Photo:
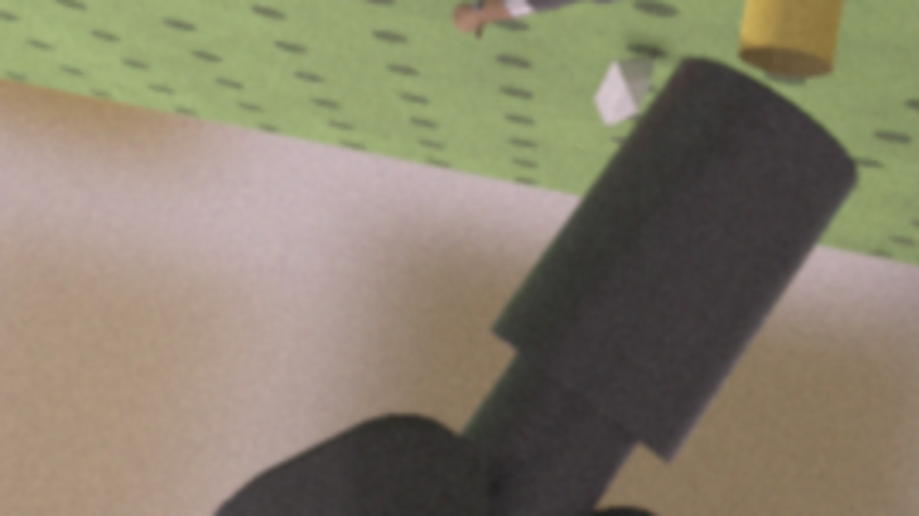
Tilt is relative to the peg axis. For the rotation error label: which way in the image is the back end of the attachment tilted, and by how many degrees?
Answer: Left, 24°
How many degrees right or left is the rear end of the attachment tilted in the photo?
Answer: 24° left.
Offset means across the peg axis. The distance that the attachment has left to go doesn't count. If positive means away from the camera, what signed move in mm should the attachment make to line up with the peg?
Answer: -3 mm
